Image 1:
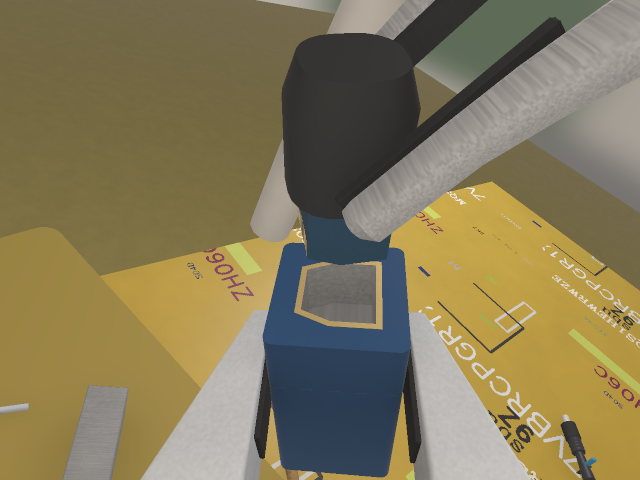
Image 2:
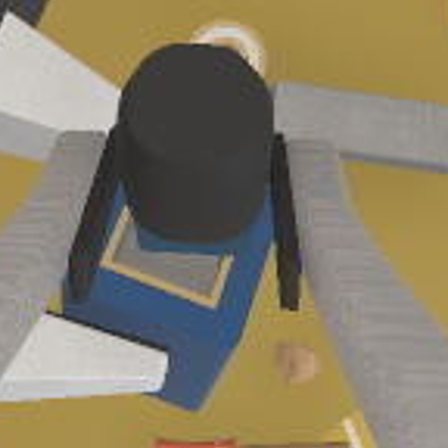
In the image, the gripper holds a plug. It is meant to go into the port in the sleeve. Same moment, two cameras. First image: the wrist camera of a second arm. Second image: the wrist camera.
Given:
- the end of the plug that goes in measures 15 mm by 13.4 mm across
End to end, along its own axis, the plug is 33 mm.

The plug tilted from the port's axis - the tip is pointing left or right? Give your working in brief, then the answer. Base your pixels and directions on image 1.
Tip at (339, 234)
30 mm back along its center line: (351, 78)
If it were straight, that would be at (342, 67)
The difference has a component of 9.3 px right
At about 7.27 px/mm, that's 9.3 / 7.27 = 1.3 mm
Its back end leans asin(1.3 / 30) = 2° that way, so its tip points left
So: left
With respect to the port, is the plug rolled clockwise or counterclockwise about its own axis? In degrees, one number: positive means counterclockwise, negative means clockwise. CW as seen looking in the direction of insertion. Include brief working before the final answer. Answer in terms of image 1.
Across its tip, its midline runs from (302, 238) to (375, 230)
Matched to the port, that would run from (302, 231) to (376, 237)
So it's rolled about 16° counterclockwise
So: 16
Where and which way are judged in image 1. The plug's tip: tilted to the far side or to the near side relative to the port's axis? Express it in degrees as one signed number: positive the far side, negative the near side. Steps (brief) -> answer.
Tip at (339, 234)
30 mm back along its center line: (351, 78)
If it were straight, that would be at (342, 67)
The difference has a component of 8.8 px to the near side
At about 2.61 px/mm, that's 8.8 / 2.61 = 3.4 mm
Its back end leans asin(3.4 / 30) = 7° that way, so its tip points to the far side
So: 7
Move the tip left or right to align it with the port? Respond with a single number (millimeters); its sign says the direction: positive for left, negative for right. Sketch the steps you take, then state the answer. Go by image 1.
Tip at (339, 234), port at (339, 290)
Gap along the axis ≈ 12.8 mm
Pushed straight in, it lands at (338, 284)
Its miss has a component of 1.6 px left
Scale that way ≈ 5.07 px/mm
Offset = 1.6 / 5.07 = 0.3 mm
So: -0.3
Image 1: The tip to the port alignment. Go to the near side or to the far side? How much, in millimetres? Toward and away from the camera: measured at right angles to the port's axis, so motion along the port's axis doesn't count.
1.8 mm to the near side
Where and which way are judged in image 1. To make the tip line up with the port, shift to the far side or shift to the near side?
near side
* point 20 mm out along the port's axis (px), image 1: (341, 207)
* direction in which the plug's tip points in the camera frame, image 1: [-0.03, 0.70, 0.72]
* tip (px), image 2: (197, 207)
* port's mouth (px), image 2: (176, 236)
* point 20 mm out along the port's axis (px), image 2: (190, 186)
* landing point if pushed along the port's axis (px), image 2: (188, 238)
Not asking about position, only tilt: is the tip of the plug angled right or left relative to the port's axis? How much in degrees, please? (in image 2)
7° right
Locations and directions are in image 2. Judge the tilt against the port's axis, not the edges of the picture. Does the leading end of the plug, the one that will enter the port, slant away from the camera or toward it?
away
